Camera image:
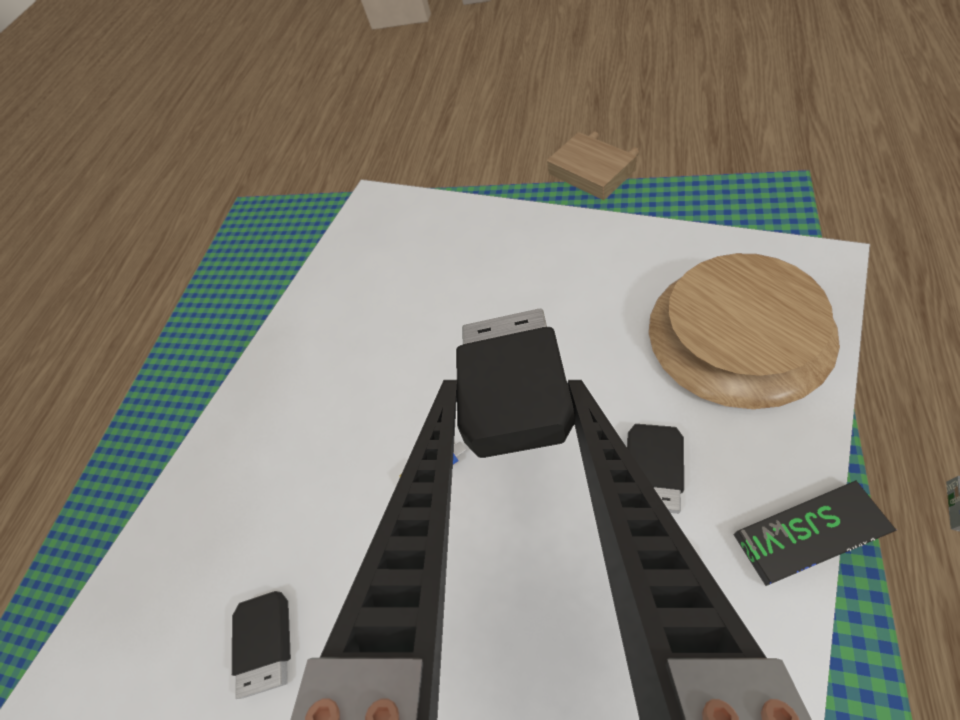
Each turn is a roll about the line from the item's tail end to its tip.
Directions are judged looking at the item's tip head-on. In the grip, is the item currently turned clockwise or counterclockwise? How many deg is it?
Clockwise, 14°
